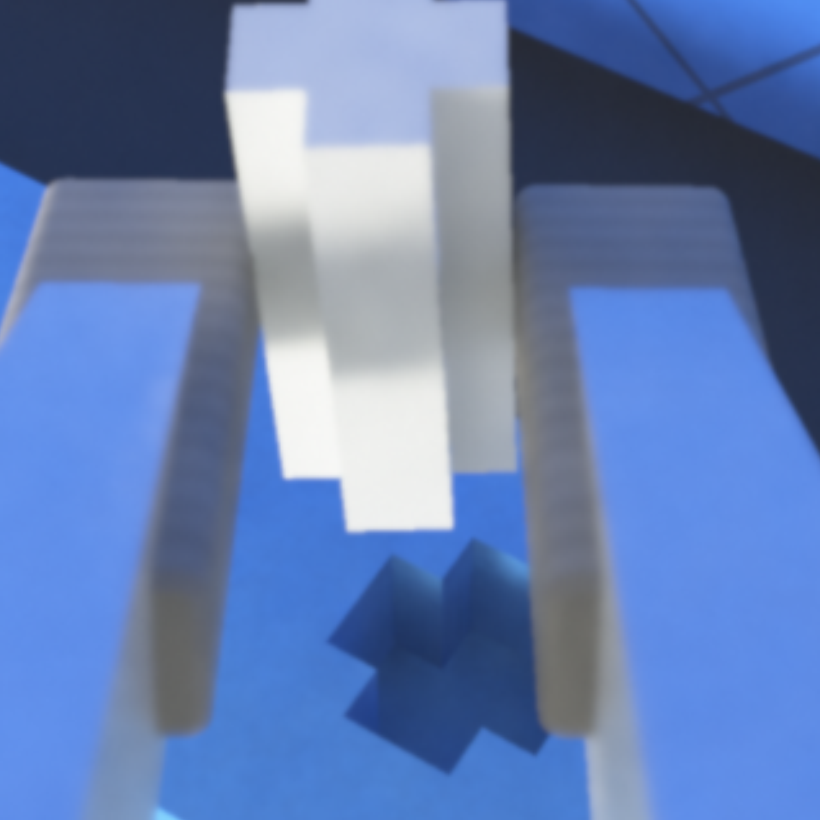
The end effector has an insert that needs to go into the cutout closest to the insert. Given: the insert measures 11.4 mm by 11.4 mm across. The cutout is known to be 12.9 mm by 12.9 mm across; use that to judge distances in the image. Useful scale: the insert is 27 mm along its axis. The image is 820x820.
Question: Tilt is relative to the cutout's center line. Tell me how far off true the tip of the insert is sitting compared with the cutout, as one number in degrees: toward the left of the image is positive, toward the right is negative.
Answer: -2°
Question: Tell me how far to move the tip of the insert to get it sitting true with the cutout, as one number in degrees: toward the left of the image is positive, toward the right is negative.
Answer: 2°
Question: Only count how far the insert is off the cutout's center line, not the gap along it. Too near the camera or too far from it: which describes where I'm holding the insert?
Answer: Too far from it.
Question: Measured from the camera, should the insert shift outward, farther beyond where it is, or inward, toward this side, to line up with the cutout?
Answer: Inward
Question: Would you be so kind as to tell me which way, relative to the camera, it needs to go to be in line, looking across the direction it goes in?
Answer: Toward the camera
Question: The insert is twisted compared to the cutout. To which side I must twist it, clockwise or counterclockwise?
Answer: Clockwise
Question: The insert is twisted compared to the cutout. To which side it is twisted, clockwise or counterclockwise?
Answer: Counterclockwise
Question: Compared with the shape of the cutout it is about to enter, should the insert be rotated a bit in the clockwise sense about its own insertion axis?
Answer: Yes
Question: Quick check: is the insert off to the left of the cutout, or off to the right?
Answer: It's off to the left.
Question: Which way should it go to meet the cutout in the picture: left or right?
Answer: Right
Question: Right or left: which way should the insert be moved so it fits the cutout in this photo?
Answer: right
